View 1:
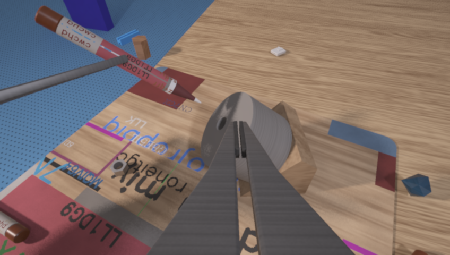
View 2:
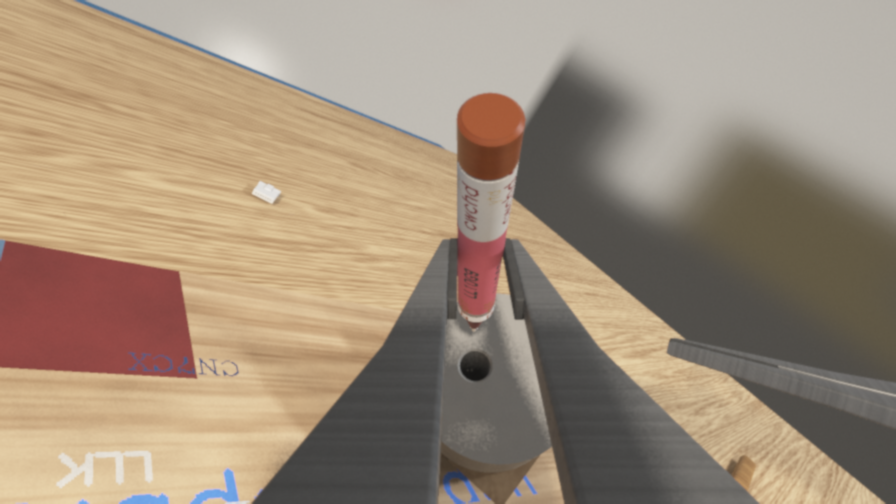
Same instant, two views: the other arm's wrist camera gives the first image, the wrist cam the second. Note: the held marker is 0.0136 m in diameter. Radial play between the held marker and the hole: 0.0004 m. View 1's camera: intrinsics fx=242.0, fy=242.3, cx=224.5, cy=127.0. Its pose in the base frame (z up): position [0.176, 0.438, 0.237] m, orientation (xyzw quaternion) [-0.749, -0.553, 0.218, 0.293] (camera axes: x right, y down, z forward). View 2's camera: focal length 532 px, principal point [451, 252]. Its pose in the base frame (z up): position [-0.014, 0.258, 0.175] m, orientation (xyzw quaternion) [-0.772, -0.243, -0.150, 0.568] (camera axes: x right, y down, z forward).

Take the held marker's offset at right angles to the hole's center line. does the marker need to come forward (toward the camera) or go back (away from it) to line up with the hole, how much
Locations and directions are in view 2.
forward, 7 mm

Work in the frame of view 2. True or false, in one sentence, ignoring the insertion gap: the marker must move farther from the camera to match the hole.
False, it must not move farther from the camera.
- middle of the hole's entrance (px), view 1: [221, 122]
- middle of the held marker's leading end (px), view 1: [200, 102]
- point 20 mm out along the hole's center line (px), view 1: [205, 114]
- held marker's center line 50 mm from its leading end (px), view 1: [152, 76]
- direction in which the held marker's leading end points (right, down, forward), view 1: [0.78, 0.41, 0.47]
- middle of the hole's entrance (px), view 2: [475, 365]
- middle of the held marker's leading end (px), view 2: [473, 330]
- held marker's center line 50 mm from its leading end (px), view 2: [477, 284]
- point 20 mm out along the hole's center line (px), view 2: [477, 353]
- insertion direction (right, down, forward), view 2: [-0.01, 0.44, 0.90]
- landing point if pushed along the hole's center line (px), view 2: [470, 348]
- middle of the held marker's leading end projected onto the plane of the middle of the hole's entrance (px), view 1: [224, 115]

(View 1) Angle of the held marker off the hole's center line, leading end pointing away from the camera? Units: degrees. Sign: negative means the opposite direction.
-2
